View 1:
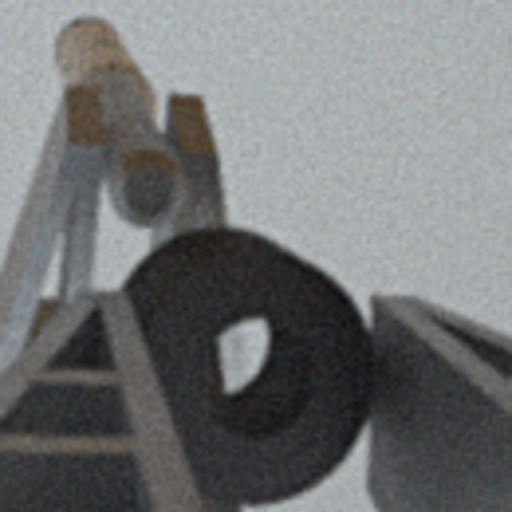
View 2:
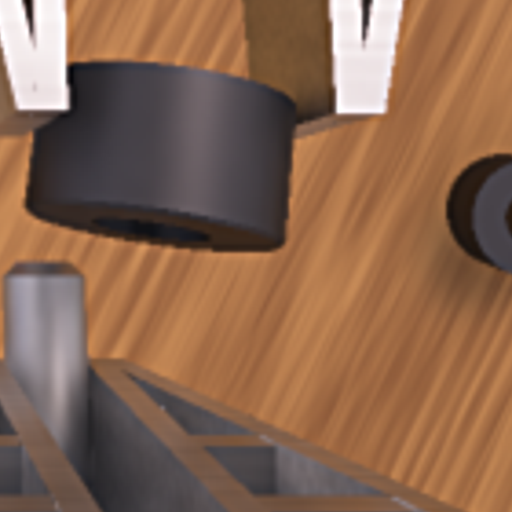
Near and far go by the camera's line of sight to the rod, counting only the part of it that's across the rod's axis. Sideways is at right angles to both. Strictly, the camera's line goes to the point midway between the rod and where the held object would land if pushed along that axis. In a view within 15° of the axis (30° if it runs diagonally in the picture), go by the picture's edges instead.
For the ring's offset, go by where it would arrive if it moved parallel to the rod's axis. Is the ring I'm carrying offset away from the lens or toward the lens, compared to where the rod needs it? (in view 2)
It's offset toward the lens.
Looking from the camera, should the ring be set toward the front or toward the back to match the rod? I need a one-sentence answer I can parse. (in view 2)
It should be set toward the back.
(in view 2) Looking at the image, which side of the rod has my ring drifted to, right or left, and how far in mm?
Right, 8 mm
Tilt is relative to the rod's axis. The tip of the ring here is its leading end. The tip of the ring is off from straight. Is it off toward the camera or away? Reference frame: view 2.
toward
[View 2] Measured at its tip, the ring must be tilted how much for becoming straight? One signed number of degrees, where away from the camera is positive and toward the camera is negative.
+4°
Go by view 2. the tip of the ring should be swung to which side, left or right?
right
